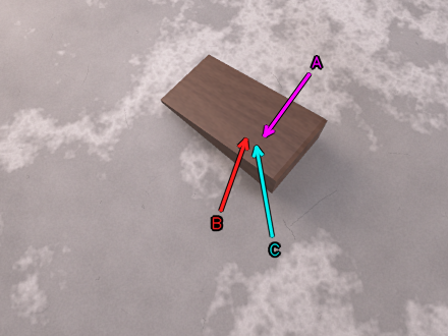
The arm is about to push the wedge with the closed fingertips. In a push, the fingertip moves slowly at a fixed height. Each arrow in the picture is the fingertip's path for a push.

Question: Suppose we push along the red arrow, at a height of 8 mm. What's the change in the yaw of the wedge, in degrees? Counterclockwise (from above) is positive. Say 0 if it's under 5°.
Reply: 0
